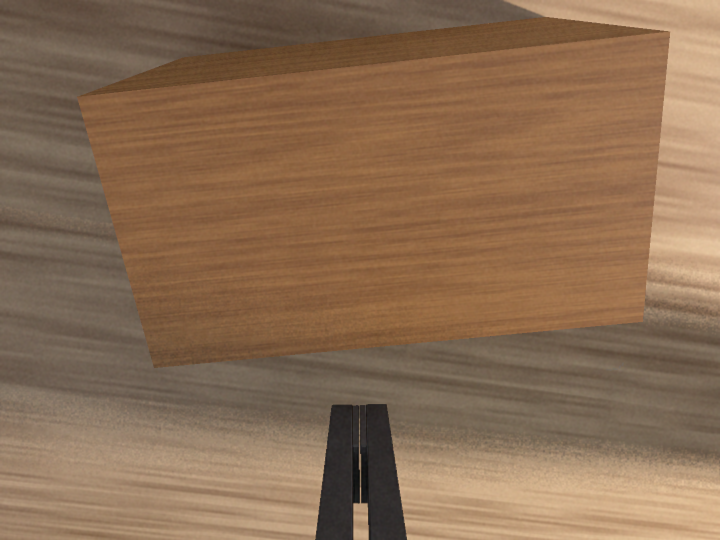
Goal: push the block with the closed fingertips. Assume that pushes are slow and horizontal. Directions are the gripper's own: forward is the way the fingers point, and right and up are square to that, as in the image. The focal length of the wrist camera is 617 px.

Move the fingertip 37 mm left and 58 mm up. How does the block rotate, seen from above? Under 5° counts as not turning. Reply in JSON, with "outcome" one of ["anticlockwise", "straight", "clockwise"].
{"outcome": "clockwise"}

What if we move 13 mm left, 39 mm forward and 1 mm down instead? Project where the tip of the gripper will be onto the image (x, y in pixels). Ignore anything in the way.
(318, 361)

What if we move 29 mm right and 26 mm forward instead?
(451, 377)

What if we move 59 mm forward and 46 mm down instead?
(359, 429)

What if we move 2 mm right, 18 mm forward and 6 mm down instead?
(367, 409)

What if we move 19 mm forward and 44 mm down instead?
(360, 502)

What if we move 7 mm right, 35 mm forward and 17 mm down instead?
(380, 406)

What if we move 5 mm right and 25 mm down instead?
(378, 502)

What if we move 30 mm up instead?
(358, 338)
